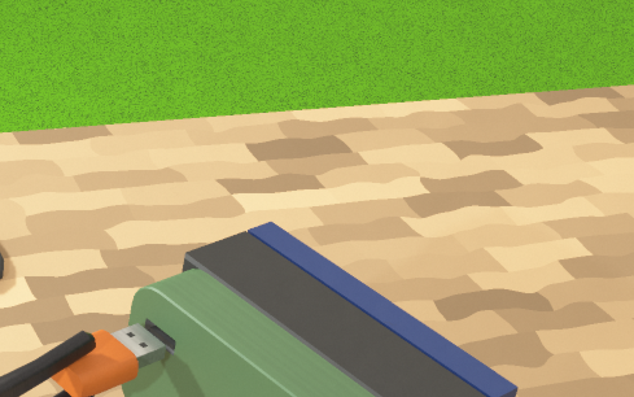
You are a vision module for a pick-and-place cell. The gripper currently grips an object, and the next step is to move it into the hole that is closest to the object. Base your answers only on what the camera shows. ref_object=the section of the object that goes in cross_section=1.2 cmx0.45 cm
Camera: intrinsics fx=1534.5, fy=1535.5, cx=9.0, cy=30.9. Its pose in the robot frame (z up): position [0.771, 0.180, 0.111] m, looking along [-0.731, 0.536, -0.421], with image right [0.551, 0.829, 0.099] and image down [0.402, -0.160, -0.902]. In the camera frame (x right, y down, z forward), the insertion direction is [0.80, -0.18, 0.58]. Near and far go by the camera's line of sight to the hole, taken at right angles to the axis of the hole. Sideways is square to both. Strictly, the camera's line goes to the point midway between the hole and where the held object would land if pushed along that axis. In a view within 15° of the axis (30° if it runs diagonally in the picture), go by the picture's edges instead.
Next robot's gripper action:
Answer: It's lined up and straight, so slide it straight in.

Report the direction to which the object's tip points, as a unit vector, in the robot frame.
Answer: [-0.06, 1.00, 0.00]

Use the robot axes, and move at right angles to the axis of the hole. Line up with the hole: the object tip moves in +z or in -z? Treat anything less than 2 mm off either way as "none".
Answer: none

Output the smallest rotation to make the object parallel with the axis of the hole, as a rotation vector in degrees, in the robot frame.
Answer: [0, 0, 0]

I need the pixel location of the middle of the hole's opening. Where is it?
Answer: (159, 336)

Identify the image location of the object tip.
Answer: (151, 340)

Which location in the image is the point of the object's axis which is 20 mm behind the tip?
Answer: (96, 362)

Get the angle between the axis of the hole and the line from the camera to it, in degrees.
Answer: 53

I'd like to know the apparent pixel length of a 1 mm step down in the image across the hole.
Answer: 3.7

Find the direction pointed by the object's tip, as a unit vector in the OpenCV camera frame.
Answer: [0.80, -0.18, 0.58]

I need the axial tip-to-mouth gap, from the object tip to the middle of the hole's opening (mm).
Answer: 3.3

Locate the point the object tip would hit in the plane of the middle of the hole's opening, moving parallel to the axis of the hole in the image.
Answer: (160, 336)

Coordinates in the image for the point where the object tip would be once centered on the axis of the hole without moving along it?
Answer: (150, 340)
